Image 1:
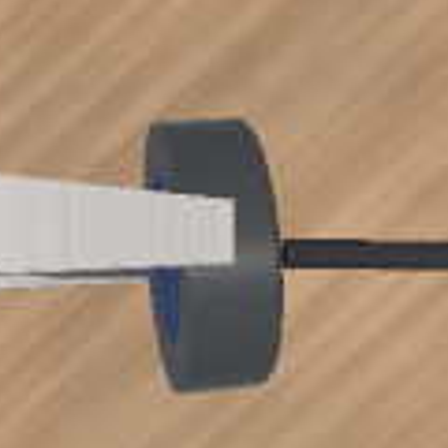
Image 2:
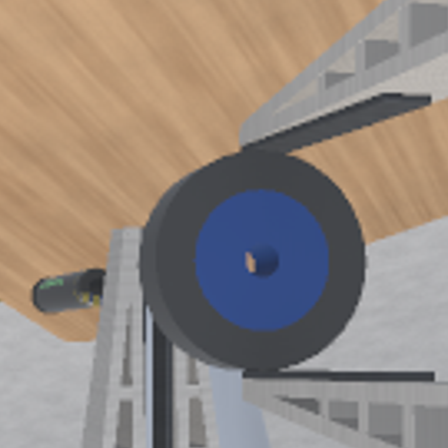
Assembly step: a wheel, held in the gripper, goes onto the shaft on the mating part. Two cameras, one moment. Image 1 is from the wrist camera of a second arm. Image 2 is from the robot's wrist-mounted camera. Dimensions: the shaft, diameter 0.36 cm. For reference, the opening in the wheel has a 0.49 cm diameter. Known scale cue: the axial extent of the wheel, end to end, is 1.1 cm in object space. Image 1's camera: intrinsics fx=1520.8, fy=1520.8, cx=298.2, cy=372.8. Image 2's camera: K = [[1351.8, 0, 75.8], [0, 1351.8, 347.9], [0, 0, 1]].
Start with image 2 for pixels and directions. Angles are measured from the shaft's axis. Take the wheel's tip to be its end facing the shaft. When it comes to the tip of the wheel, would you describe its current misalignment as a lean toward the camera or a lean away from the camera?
Away
